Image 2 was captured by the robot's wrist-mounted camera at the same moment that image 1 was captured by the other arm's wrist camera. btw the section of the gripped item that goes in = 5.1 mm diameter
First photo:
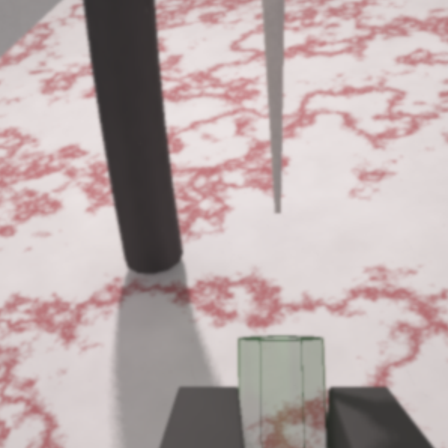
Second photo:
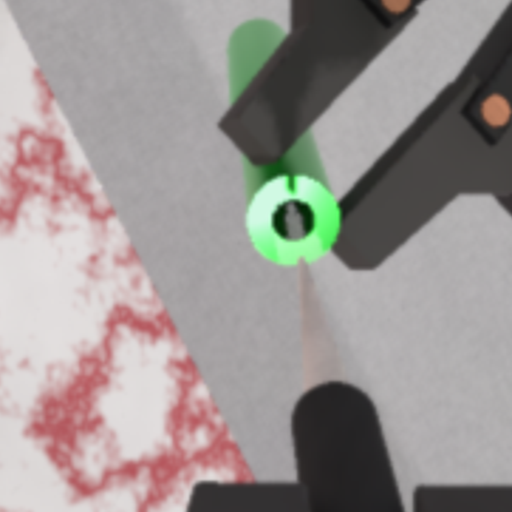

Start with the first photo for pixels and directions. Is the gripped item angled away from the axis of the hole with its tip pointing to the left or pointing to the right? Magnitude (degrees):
0°

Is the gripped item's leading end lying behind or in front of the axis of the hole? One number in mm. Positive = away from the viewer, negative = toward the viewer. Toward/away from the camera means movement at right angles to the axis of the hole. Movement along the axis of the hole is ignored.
0.0
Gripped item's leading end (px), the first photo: (277, 212)
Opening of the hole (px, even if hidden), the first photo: (280, 338)
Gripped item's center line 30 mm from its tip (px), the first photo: (273, 35)
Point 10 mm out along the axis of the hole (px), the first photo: (279, 271)
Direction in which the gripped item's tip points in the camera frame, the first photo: [0.00, 0.96, -0.27]
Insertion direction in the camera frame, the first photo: [0.00, 0.96, -0.27]
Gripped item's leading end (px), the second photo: (301, 259)
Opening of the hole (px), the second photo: (293, 220)
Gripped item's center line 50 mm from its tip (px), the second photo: (332, 412)
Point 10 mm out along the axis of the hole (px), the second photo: (297, 240)
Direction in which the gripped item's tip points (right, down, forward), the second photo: [0.02, -0.18, 0.98]
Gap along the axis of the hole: 19.1 mm
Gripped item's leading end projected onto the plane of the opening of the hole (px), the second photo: (293, 220)
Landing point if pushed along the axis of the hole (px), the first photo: (280, 338)
